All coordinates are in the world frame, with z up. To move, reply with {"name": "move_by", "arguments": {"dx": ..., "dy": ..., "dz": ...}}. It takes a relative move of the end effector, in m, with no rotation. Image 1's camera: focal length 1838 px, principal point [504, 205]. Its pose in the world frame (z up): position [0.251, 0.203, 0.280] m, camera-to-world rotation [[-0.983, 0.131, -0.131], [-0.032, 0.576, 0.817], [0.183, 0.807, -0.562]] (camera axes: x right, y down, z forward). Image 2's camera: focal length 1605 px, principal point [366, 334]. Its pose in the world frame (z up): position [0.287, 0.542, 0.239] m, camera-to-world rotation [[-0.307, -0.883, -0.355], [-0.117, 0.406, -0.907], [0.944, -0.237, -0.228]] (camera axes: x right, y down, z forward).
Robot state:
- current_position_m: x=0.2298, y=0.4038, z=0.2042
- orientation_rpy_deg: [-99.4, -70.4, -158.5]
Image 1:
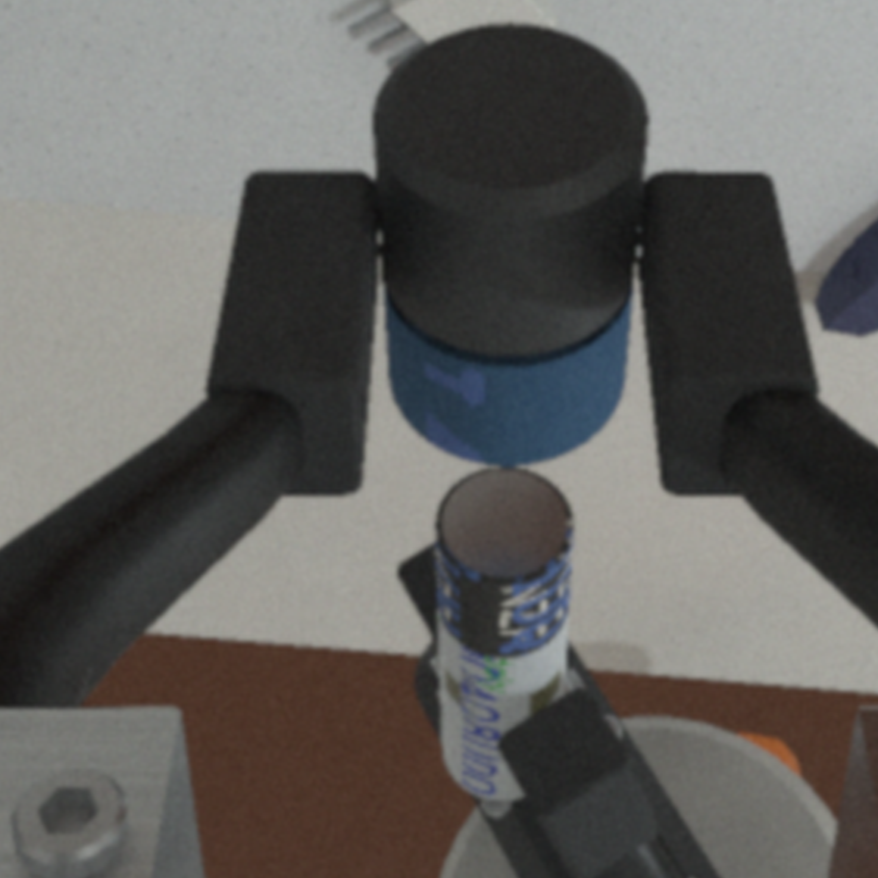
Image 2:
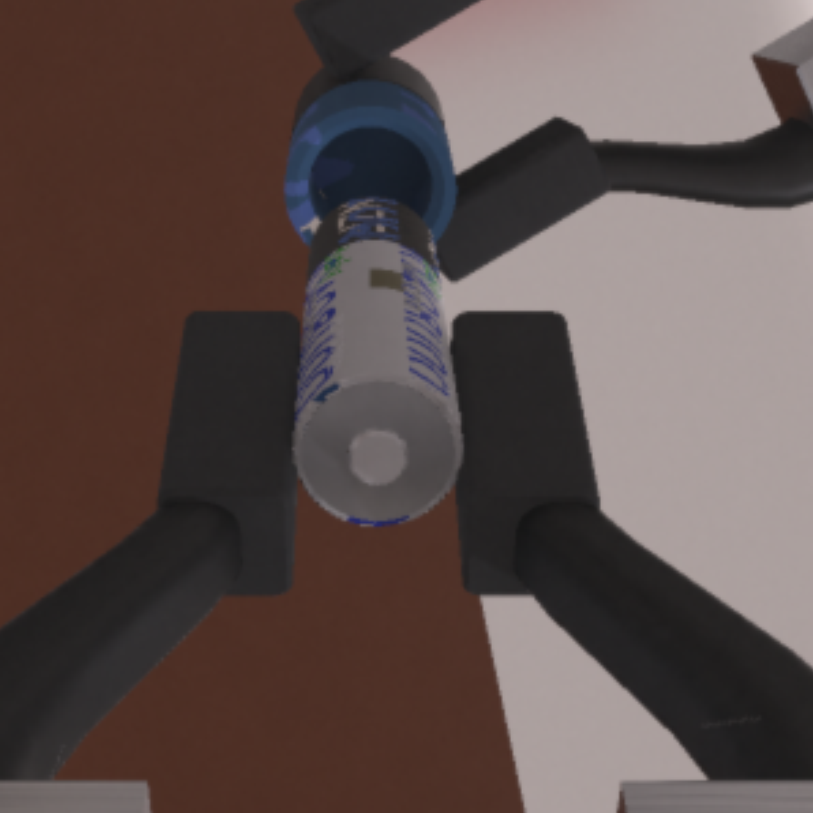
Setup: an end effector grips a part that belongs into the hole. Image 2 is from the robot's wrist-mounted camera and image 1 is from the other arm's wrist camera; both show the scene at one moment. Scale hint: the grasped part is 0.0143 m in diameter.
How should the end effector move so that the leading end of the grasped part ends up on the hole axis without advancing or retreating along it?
{"name": "move_by", "arguments": {"dx": 0.0000, "dy": 0.0000, "dz": 0.0000}}
